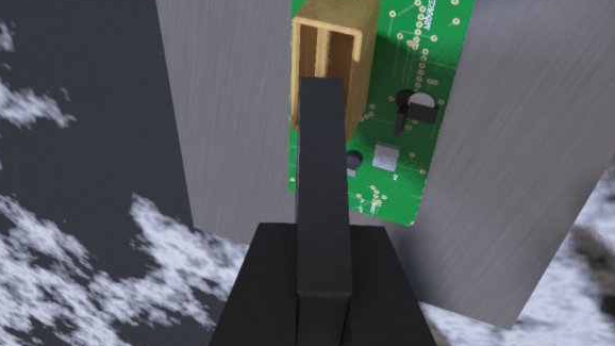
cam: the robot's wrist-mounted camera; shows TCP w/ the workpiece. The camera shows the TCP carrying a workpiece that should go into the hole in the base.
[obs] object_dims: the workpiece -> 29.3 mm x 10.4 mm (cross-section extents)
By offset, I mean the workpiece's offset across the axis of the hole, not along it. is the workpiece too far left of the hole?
no
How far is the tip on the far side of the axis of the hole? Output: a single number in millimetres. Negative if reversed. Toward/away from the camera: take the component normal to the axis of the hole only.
2.7
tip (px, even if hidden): (317, 120)
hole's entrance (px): (322, 85)
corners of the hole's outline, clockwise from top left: (299, 25), (353, 37), (342, 138), (296, 126)
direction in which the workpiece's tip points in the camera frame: [0.05, -0.81, 0.58]
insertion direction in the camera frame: [0.40, -0.74, 0.54]
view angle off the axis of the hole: 40.9 deg
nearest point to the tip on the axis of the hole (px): (310, 107)
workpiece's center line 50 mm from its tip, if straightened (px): (240, 260)
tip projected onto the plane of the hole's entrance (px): (329, 99)
